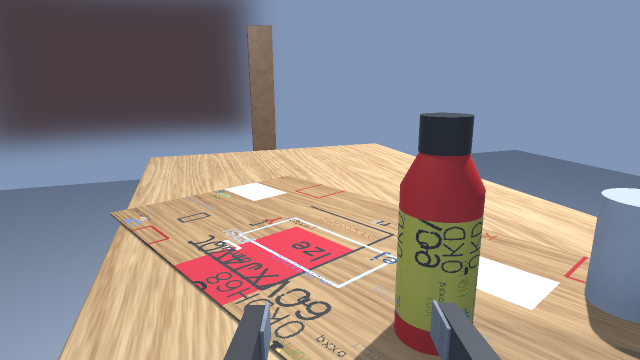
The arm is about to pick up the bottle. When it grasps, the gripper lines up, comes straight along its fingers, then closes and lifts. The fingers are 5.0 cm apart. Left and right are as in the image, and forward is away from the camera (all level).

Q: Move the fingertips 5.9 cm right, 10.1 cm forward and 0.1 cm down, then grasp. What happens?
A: It's held firmly, and lifts cleanly.

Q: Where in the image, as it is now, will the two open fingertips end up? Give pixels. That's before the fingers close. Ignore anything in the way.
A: (398, 213) and (487, 212)

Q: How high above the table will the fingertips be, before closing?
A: 7.9 cm

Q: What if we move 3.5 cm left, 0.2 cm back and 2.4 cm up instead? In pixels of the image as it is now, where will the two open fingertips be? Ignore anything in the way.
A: (148, 252) and (319, 249)

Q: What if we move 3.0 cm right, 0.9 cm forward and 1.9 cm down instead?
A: (362, 350) and (506, 348)

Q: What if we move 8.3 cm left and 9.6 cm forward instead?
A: (139, 217) and (231, 216)

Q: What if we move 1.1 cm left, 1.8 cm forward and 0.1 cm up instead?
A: (245, 286) and (385, 284)
